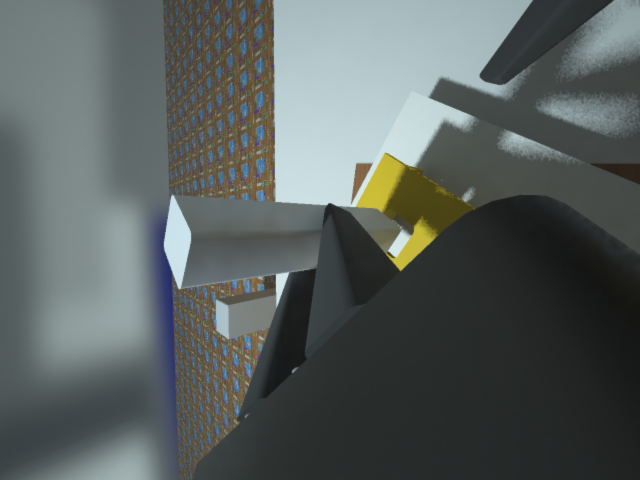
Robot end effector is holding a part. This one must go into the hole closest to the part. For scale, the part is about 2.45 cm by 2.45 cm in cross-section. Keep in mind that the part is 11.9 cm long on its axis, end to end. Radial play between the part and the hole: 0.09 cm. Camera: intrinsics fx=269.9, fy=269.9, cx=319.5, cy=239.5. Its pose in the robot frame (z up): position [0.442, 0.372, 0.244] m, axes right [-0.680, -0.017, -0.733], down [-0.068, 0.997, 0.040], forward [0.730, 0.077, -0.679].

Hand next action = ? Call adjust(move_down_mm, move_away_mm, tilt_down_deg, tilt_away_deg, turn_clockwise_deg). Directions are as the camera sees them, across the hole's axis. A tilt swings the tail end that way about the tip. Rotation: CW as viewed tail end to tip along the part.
adjust(0.2, 0.2, 0, 0, 0)

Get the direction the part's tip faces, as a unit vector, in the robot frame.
[0.00, 0.00, -1.00]

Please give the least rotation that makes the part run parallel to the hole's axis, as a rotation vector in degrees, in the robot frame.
[0, 0, 0]

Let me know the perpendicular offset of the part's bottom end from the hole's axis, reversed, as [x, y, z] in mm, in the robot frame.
[0.1, 0.2, 0.0]

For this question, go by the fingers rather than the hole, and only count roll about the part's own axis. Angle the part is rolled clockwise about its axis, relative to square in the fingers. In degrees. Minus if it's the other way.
-9
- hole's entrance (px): (390, 233)
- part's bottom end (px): (378, 233)
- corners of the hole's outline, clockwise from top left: (387, 206), (416, 228), (394, 260), (368, 236)
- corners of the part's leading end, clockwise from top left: (375, 206), (402, 229), (381, 260), (357, 236)
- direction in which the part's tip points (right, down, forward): [0.73, -0.04, 0.68]
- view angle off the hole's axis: 32°
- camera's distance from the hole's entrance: 19.0 cm
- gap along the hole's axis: 1.46 cm
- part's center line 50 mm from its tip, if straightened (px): (321, 235)
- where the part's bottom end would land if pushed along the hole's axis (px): (391, 232)
